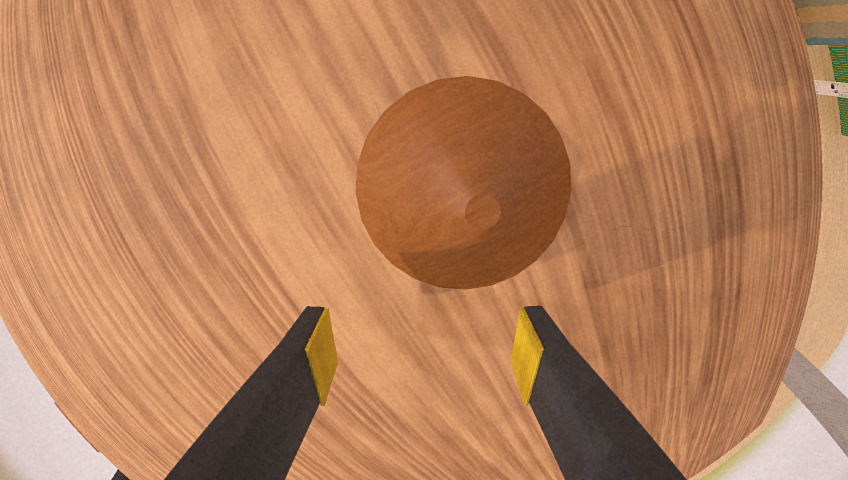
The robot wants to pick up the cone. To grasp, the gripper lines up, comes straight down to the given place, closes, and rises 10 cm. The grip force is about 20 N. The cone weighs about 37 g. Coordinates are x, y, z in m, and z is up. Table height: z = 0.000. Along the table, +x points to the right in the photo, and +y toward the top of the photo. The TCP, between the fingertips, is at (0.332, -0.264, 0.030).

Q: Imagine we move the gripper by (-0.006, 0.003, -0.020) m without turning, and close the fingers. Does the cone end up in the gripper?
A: No
